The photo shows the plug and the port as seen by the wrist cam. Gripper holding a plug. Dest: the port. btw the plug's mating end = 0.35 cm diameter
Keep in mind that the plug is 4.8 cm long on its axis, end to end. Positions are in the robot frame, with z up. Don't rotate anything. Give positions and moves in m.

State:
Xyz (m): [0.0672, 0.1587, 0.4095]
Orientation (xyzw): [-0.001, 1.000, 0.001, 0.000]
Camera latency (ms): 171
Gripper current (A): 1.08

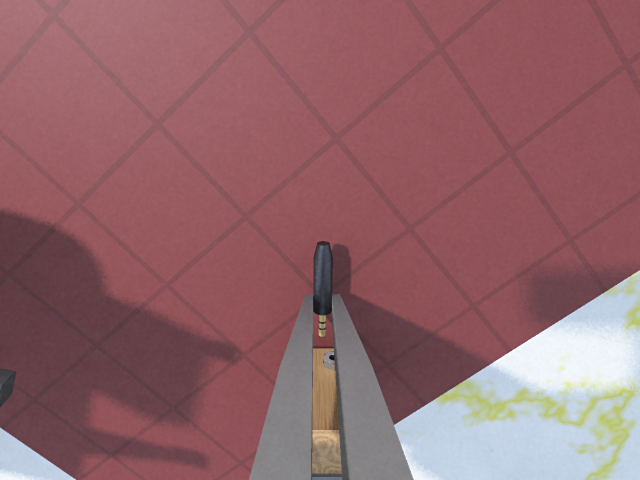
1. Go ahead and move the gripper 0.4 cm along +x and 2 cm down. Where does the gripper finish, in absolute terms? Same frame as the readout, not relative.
[0.0712, 0.1587, 0.3895]
